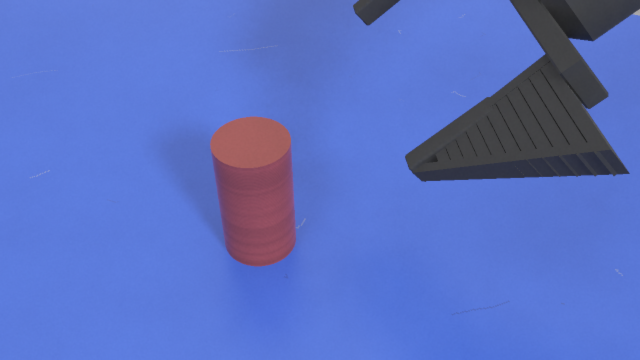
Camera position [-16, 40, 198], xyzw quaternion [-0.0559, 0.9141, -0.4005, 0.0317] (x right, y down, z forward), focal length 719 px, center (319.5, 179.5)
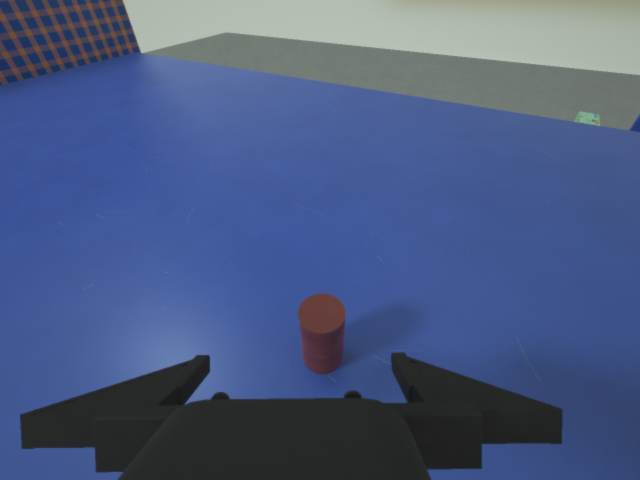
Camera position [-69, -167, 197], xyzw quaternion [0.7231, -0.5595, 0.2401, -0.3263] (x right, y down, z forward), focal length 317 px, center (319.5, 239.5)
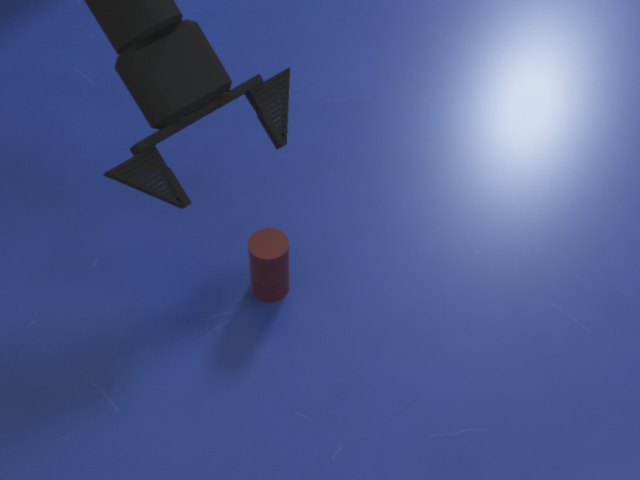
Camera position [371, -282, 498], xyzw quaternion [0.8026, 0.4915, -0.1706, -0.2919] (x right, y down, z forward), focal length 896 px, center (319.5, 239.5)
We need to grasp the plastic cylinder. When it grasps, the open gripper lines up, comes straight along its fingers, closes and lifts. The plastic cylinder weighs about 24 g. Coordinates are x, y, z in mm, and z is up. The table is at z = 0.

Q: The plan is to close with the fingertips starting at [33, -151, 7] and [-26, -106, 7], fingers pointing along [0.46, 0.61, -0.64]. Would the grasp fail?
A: Yes.
